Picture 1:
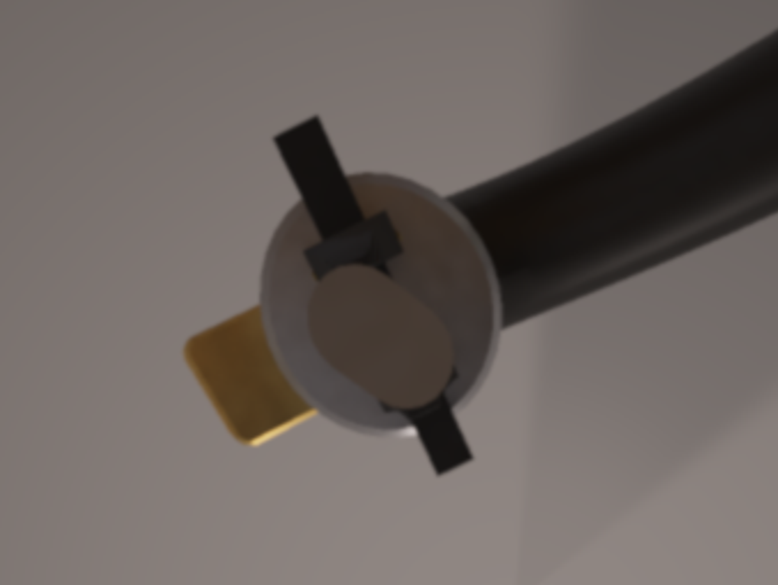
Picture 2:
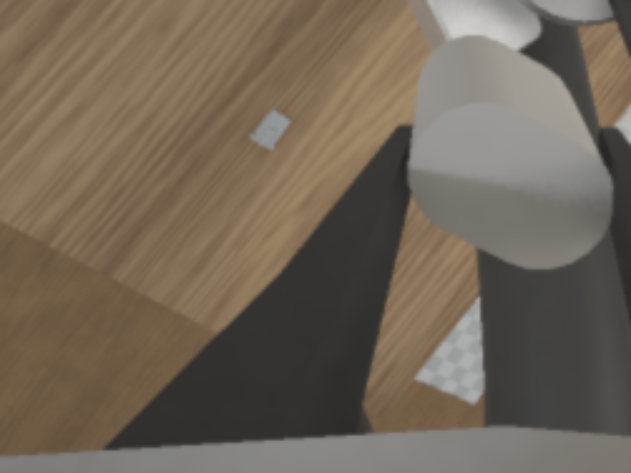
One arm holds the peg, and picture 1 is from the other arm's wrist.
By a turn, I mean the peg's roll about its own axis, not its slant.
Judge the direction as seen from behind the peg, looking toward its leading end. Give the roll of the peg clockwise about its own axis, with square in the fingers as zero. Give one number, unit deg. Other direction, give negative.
30
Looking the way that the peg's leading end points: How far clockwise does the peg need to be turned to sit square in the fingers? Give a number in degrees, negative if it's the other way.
-30
